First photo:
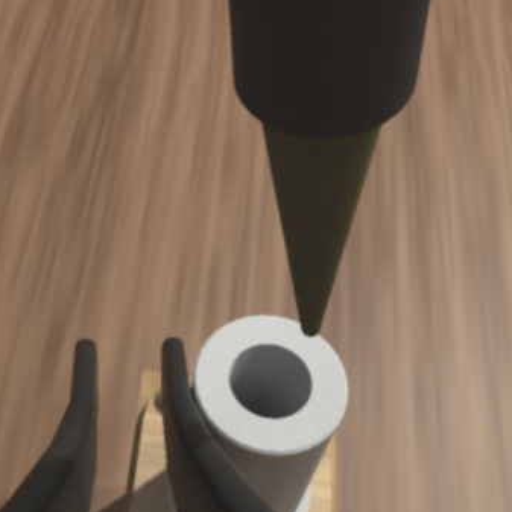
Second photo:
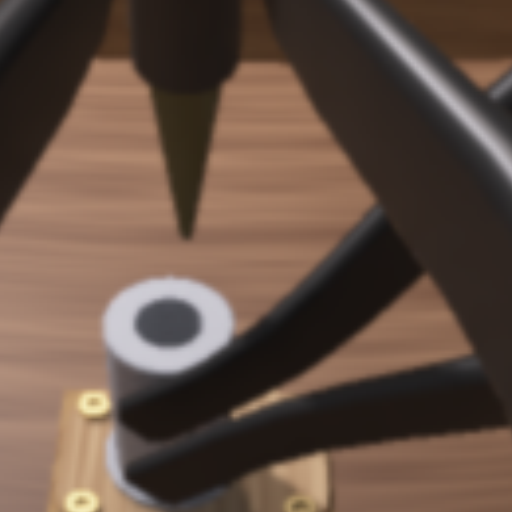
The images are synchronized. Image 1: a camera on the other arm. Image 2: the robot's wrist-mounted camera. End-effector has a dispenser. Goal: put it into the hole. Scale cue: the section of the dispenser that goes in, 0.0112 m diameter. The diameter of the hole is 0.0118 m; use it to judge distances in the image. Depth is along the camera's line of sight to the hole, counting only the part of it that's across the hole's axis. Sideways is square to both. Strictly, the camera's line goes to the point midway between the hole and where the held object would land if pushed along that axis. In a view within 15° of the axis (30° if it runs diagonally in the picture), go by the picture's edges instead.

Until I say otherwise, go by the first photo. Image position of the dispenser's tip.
(310, 328)
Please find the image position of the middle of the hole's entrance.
(270, 380)
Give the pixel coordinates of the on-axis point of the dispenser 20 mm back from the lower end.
(315, 228)
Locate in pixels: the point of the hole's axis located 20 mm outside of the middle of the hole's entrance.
(293, 305)
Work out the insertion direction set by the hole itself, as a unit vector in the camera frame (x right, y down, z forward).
[-0.02, 0.58, 0.81]
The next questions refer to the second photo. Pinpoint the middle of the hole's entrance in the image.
(168, 322)
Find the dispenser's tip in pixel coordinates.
(186, 234)
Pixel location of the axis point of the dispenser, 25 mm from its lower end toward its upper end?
(185, 133)
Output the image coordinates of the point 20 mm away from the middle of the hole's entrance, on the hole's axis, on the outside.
(165, 243)
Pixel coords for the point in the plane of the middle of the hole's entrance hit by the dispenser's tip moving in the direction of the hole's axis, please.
(187, 314)
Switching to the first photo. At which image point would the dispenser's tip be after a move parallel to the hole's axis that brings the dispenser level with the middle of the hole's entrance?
(284, 402)
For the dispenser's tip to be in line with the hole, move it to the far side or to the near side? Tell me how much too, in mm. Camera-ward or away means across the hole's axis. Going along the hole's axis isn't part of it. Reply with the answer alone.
2.5 mm to the far side
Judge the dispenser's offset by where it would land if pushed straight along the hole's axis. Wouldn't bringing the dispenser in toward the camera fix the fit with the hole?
No
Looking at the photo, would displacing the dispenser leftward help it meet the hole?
Yes
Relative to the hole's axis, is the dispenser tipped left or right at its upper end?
left
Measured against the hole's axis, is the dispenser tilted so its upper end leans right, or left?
left
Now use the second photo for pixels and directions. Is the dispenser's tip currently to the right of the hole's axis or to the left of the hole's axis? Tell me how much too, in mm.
3.2 mm right
